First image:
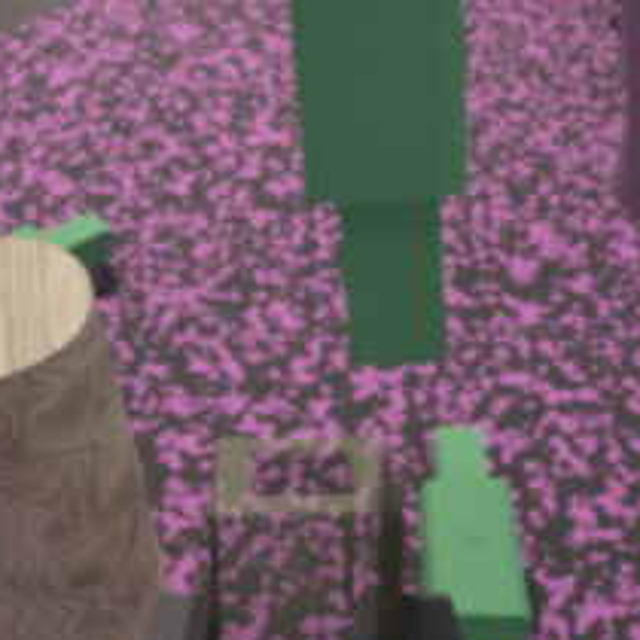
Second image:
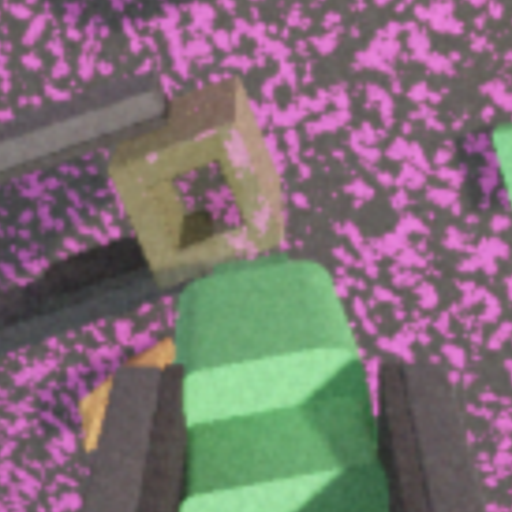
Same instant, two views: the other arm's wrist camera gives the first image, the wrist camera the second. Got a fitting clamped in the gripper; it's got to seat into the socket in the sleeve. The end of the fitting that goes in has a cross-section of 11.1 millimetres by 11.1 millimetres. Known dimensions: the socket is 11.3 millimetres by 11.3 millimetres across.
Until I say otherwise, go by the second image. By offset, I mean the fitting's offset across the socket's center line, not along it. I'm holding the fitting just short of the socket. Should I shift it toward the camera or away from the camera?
I should shift it toward the camera.
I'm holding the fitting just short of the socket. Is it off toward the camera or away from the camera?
It's off away from the camera.
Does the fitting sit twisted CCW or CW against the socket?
It sits twisted 12° CW.
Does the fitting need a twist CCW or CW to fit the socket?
It needs a 12° twist CCW.
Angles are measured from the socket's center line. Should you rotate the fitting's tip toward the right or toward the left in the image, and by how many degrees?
Toward the right, 2°
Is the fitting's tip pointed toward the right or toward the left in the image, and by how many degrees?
Toward the left, 2°
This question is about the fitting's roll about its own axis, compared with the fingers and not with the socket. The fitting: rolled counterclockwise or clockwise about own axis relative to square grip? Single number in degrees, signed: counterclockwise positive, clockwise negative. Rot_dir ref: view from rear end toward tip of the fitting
9
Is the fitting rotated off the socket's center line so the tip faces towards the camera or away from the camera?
away
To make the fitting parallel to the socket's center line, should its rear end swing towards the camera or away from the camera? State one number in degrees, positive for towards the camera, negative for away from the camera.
-6
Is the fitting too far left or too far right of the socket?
right
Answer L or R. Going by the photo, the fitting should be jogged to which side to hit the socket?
L
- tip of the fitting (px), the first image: (401, 353)
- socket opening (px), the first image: (303, 471)
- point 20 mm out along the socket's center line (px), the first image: (303, 308)
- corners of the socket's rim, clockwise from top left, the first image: (254, 452), (346, 450), (355, 491), (255, 493)
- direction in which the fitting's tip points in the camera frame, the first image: [0.08, 0.96, 0.26]
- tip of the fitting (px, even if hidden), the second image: (256, 293)
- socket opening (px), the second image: (196, 207)
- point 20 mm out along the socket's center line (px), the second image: (190, 252)
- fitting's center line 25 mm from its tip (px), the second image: (263, 347)
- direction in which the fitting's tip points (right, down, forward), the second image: [-0.05, -0.10, 0.99]
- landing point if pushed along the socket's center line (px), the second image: (255, 263)
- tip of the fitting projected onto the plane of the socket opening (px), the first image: (397, 451)
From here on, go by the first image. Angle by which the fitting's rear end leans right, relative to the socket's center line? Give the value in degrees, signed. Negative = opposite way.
-5
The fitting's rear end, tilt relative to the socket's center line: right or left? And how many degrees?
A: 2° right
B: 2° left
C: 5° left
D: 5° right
C
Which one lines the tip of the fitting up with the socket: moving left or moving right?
left
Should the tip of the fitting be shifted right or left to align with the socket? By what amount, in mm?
11.4 mm left
